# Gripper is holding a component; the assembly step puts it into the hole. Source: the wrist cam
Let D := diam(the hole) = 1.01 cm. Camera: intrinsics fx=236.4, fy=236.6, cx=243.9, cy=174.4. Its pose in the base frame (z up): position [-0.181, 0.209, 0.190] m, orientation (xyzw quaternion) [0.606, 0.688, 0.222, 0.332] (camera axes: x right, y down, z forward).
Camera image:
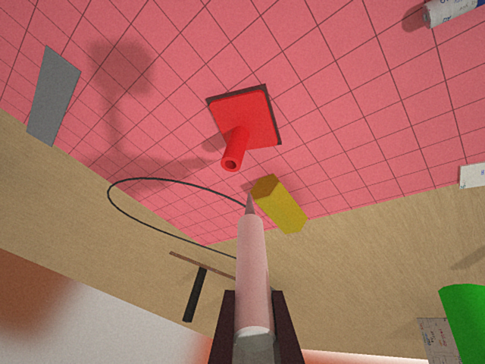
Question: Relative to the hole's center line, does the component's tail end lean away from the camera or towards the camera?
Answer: Towards

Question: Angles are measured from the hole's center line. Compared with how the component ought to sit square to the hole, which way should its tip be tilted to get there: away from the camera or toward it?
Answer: Toward it

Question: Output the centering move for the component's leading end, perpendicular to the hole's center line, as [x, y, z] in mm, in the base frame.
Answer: [-6.9, -20.0, 0.0]

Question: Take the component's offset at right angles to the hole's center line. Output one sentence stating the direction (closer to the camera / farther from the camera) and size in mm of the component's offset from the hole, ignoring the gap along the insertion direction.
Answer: The component is 4 mm farther from the camera.

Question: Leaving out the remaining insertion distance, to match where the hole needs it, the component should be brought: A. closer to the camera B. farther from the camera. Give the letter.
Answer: A

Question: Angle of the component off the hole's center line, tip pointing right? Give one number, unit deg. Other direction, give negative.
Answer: -6

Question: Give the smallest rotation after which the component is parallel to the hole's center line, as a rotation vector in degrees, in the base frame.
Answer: [10, 20, 0]

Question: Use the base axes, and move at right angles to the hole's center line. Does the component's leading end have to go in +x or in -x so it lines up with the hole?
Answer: -x

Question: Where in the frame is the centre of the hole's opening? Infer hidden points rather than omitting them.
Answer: [230, 164]

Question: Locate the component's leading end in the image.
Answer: [249, 193]

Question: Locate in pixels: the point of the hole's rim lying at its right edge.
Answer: [236, 166]

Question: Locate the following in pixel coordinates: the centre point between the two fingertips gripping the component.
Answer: [252, 299]

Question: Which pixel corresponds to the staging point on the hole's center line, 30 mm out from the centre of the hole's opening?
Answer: [221, 192]

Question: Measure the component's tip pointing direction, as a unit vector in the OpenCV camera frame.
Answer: [0.00, -0.45, 0.89]

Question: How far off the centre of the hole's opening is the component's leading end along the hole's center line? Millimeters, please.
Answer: 21 mm

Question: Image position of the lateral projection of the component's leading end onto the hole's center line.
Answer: [224, 183]

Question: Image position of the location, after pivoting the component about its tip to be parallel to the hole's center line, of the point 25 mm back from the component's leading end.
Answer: [243, 220]

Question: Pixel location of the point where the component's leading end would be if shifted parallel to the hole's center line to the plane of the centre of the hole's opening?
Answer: [253, 174]
